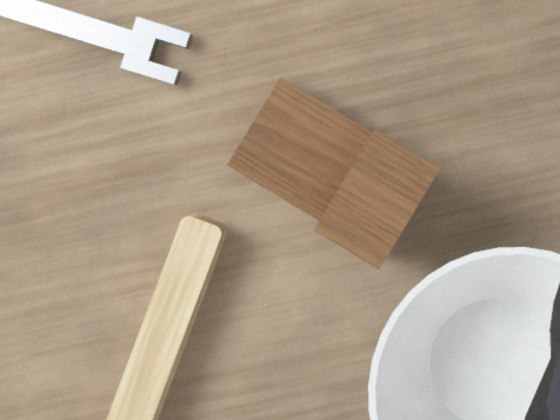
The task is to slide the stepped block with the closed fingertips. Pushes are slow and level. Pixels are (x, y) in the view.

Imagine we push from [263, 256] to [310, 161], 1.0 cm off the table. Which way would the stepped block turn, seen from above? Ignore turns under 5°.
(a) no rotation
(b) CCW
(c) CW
c

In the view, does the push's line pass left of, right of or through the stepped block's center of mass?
Left of it

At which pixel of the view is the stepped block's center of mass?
[352, 181]

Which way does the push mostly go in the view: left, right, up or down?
up
